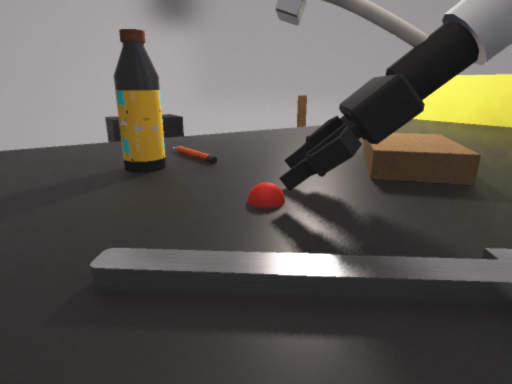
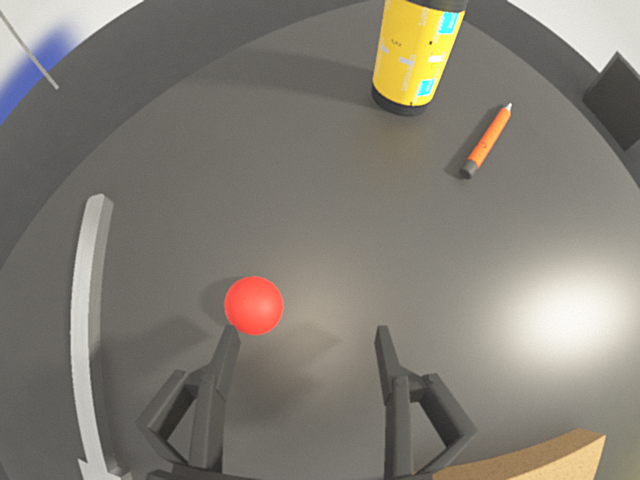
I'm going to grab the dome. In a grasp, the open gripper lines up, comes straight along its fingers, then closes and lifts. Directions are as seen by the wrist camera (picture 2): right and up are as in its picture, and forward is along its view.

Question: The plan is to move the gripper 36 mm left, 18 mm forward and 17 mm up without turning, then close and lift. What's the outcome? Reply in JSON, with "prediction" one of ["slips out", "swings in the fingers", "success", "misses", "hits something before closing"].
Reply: {"prediction": "success"}
